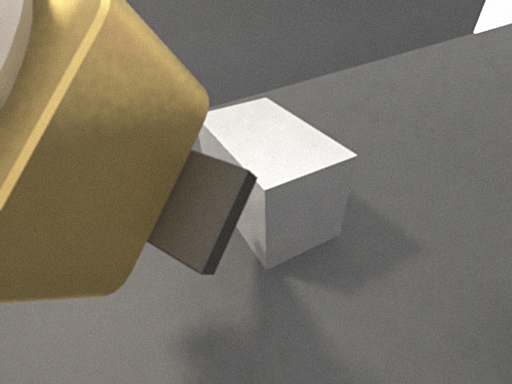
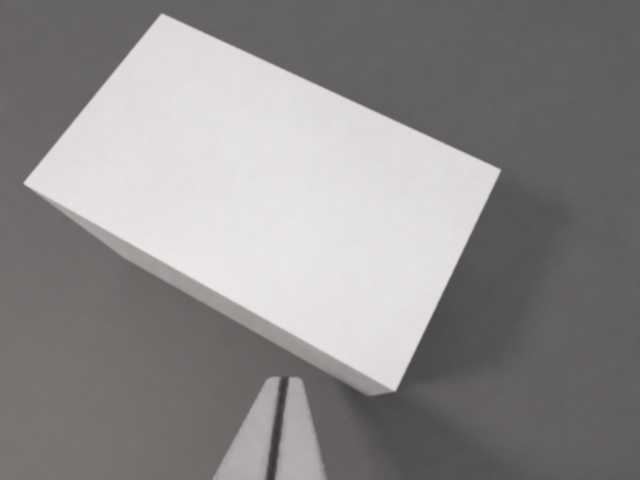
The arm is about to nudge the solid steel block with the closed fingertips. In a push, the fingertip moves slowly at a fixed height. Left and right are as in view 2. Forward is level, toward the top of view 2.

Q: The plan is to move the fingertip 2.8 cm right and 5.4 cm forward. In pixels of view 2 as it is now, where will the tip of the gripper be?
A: (382, 194)

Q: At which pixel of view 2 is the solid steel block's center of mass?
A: (274, 223)

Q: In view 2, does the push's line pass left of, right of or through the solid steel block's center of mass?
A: Right of it

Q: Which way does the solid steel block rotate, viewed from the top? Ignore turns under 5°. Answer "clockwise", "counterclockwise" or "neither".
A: counterclockwise
